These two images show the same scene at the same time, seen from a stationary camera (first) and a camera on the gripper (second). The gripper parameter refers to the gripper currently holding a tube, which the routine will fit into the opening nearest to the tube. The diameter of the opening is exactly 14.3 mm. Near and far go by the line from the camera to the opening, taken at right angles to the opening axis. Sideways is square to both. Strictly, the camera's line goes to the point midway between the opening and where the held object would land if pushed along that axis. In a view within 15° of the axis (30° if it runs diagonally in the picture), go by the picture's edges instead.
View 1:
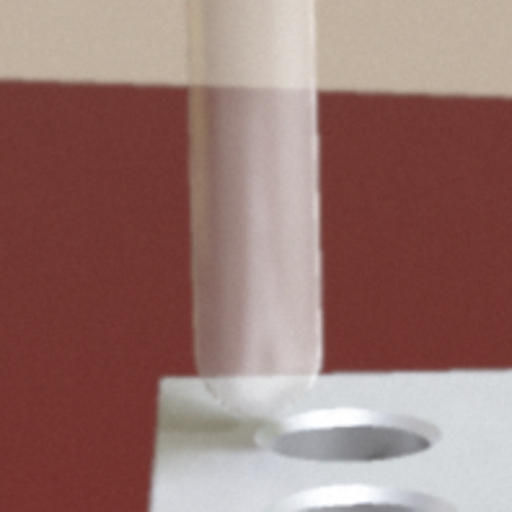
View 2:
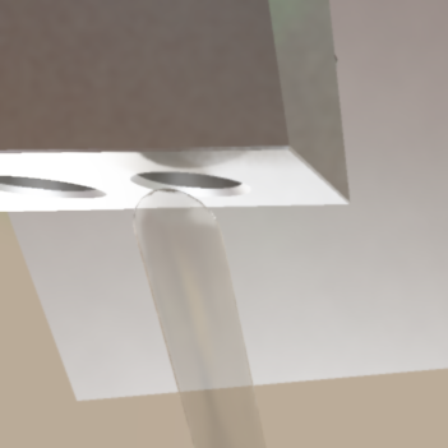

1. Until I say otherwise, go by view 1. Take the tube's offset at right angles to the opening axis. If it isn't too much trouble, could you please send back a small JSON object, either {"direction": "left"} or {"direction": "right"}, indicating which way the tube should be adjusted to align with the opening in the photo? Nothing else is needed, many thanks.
{"direction": "right"}
